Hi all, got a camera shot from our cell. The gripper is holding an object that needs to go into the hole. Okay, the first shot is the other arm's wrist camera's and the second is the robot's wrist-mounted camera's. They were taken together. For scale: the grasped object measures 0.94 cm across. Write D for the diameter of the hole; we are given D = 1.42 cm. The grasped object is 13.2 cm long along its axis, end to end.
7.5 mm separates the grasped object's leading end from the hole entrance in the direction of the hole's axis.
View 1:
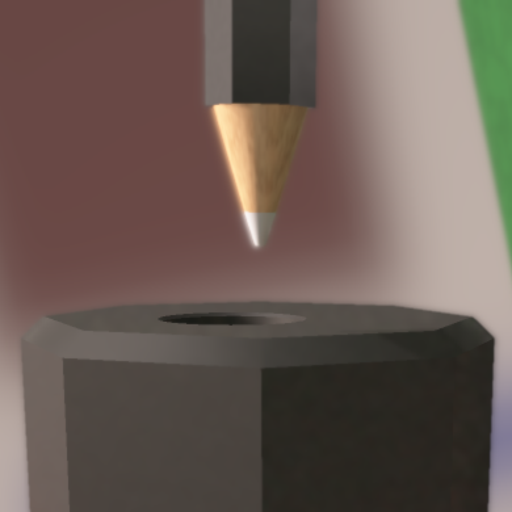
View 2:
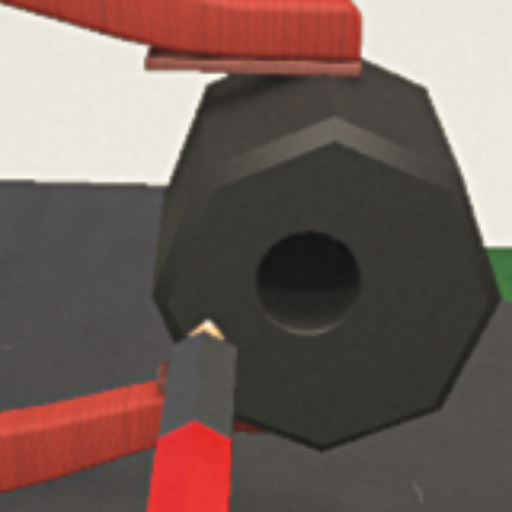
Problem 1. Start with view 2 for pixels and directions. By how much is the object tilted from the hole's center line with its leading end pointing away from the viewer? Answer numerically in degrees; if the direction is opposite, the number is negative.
-1
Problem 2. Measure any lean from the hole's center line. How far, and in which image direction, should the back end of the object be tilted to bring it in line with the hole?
2° to the right
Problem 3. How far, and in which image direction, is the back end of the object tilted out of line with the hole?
2° to the left
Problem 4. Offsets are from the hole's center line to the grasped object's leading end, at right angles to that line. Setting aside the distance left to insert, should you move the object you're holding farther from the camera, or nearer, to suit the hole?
Nearer
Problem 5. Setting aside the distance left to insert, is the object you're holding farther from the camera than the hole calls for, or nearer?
Farther
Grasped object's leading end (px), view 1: [260, 246]
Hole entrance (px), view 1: [232, 318]
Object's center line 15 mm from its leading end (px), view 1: [260, 65]
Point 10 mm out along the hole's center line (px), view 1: [231, 216]
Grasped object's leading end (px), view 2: [208, 325]
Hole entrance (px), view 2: [308, 284]
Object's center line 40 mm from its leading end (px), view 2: [193, 478]
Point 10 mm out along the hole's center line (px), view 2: [311, 313]
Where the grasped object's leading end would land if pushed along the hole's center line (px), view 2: [209, 302]
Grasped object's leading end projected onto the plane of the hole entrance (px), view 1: [260, 331]
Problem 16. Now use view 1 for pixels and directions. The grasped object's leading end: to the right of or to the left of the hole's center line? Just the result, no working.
Right
